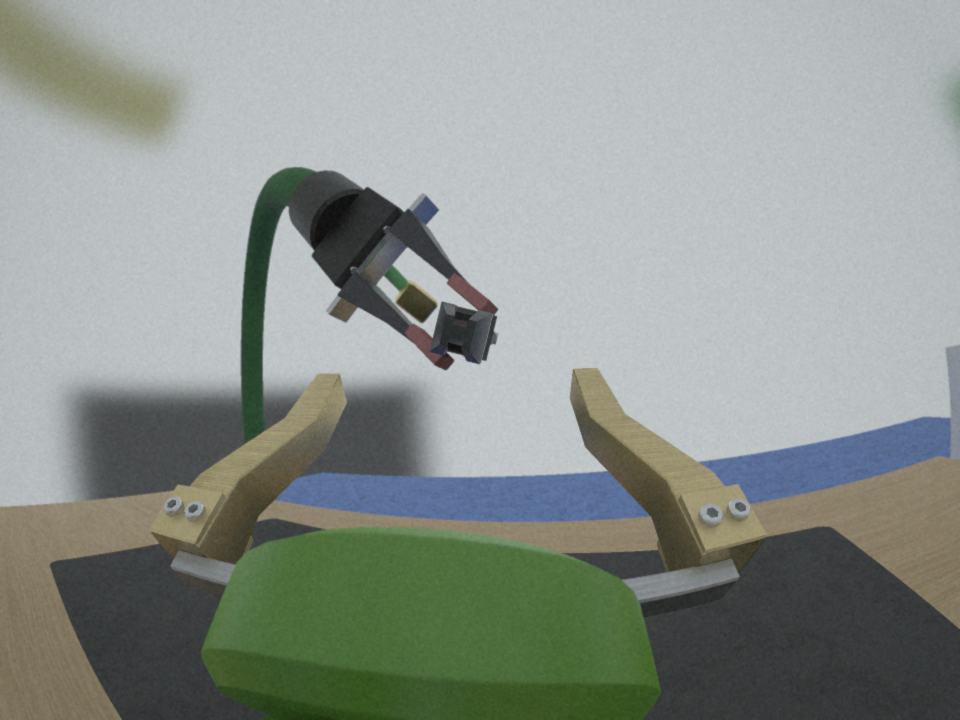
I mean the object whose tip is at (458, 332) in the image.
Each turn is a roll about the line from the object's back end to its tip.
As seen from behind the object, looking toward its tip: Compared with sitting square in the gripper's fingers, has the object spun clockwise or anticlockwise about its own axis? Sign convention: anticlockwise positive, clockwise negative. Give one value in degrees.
-27
